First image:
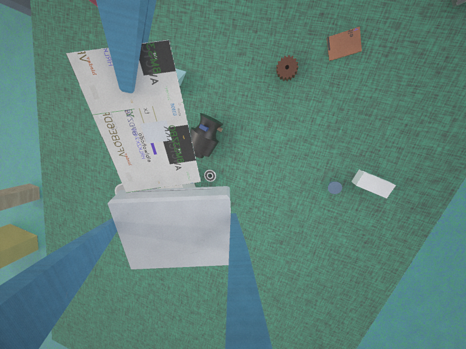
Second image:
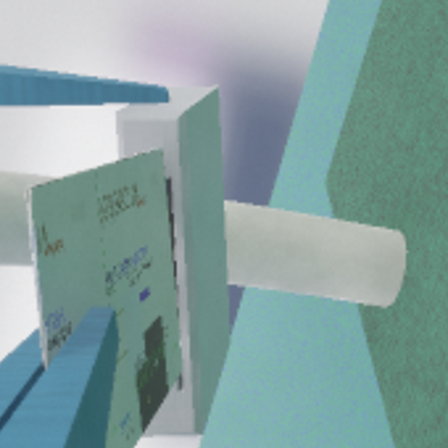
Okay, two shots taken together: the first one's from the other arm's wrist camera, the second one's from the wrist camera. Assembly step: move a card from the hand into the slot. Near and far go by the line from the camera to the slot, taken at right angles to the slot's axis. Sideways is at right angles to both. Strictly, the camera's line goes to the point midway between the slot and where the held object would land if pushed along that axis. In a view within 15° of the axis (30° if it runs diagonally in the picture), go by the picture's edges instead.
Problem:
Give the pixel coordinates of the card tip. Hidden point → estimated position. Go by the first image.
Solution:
[163, 187]

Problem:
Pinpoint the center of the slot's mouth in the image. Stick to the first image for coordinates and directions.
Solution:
[175, 190]

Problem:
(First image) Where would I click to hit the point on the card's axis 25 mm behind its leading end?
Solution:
[153, 154]

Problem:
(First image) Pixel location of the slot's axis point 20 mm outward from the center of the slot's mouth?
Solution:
[170, 164]

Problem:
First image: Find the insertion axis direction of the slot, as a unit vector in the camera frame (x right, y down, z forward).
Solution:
[0.03, 0.90, 0.43]

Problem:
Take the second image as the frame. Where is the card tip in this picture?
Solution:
[171, 259]

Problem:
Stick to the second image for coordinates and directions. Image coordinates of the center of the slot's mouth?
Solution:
[174, 286]

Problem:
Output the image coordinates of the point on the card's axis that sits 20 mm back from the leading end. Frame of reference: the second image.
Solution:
[152, 276]

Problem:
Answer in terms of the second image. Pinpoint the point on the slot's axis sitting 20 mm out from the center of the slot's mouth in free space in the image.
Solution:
[159, 314]

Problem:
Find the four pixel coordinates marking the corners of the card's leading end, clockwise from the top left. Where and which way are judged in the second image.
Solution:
[159, 153], [163, 152], [183, 363], [179, 363]

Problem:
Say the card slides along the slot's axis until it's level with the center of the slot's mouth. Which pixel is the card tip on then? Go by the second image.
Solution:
[173, 256]

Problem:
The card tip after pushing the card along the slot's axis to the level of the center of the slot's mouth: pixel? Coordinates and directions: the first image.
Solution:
[164, 190]

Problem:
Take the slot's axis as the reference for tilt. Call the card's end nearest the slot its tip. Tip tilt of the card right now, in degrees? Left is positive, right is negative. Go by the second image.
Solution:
-4.2°

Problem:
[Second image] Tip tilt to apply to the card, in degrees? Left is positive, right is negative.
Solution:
+4.2°

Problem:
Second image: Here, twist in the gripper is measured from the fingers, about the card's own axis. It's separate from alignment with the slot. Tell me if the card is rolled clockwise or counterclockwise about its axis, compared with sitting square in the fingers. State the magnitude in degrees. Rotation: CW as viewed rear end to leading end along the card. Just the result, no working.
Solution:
3.2° counterclockwise

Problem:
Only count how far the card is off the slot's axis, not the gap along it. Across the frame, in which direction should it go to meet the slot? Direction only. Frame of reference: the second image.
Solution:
right

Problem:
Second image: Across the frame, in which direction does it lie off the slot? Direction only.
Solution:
left

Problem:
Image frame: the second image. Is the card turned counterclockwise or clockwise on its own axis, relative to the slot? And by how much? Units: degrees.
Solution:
3.2° counterclockwise

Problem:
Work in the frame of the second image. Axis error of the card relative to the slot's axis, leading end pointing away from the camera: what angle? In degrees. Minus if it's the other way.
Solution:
3.6

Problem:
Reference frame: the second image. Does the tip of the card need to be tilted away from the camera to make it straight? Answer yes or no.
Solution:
no

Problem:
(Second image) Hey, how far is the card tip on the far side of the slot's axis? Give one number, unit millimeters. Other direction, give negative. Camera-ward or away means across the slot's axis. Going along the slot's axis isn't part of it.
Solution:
-6.6

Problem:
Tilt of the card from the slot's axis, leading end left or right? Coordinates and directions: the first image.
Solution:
right

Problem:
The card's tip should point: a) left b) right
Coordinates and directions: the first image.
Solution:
a

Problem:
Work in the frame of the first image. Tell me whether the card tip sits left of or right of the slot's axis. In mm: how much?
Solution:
7.3 mm left
